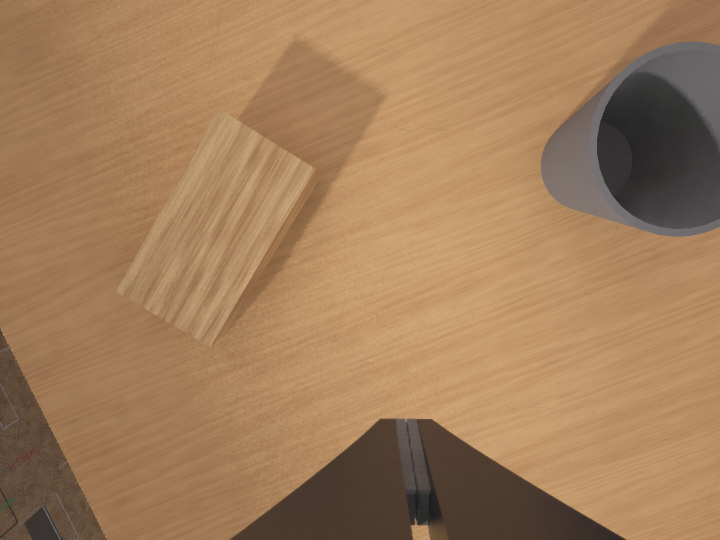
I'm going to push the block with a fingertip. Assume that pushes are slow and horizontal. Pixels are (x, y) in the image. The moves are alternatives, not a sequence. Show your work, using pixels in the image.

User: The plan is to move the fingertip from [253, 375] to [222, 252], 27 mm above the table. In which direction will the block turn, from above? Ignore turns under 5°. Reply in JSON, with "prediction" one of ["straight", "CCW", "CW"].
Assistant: Center of mass: [223, 230]
Looking along the push, its line passes 1 mm left of the center of mass.
The fingertip meets that side 46° from head-on, so it slides along it, and the force ends up left of the center of mass.
That turns it clockwise.
Answer: {"prediction": "CW"}

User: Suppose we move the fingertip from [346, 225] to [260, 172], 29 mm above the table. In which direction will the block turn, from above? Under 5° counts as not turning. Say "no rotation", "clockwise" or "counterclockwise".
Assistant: Center of mass: [223, 230]
Looking along the push, its line passes 42 mm right of the center of mass.
Pushing on the right turns it counterclockwise.
Answer: counterclockwise
